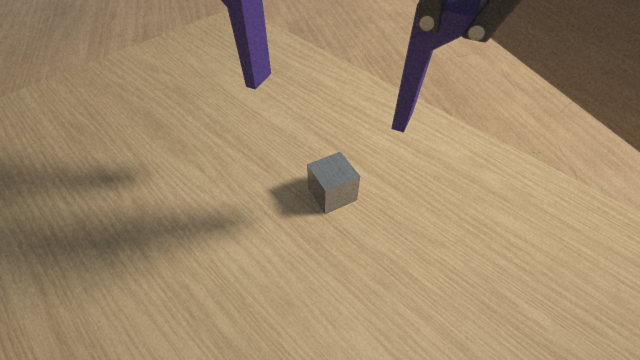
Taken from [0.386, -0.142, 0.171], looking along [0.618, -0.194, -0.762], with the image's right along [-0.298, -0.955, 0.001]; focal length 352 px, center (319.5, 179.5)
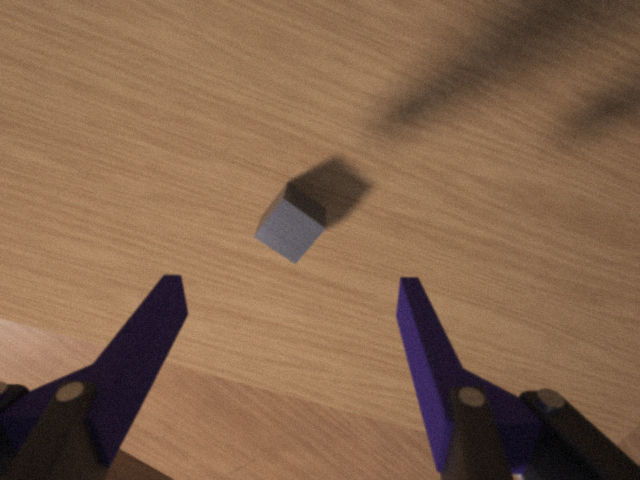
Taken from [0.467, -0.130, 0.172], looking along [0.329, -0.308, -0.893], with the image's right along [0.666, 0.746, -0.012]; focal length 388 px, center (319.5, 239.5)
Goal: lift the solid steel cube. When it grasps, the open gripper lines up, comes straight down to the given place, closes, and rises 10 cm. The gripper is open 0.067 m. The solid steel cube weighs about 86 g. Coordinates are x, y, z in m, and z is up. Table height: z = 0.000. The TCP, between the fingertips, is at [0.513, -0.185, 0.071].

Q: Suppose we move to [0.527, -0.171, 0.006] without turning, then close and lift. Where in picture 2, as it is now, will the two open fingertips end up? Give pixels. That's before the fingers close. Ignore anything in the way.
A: [272, 217] and [416, 218]

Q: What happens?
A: A finger hits the solid steel cube on the way in.

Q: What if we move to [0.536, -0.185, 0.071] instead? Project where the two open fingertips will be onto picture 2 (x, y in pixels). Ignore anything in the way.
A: [238, 337] and [438, 339]

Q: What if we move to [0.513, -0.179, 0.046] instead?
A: [216, 248] and [398, 250]

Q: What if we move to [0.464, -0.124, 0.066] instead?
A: [193, 15] and [478, 16]

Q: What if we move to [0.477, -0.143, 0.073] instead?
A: [174, 117] and [447, 119]

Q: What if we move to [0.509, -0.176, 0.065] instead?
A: [199, 262] and [409, 264]

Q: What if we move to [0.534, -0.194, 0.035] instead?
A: [236, 290] and [394, 292]
